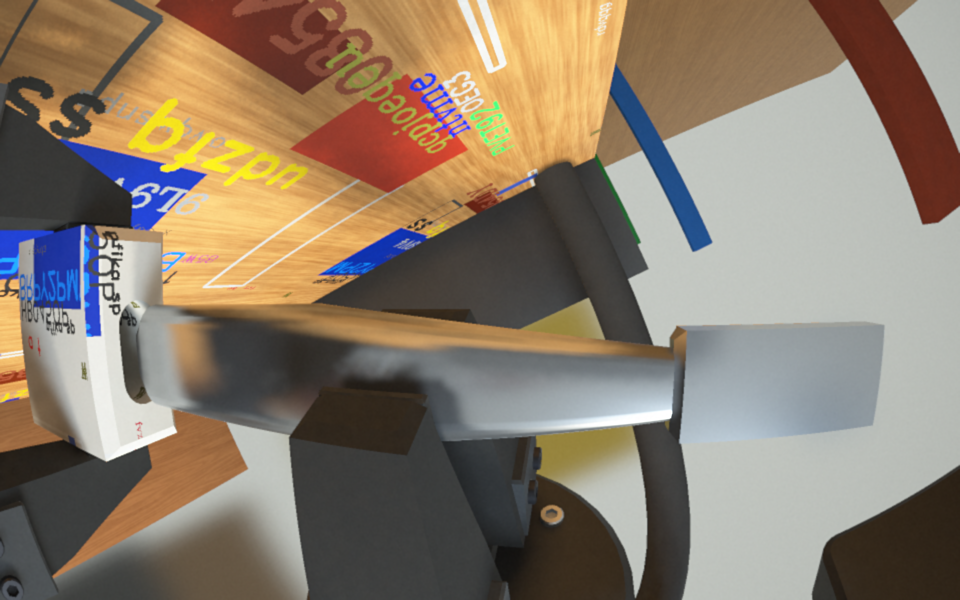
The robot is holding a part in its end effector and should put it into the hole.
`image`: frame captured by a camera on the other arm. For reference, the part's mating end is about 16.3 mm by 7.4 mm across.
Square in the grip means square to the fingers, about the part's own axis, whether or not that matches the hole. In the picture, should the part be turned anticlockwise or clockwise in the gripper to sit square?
anticlockwise
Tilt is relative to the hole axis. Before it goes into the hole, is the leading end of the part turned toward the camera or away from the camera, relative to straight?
away
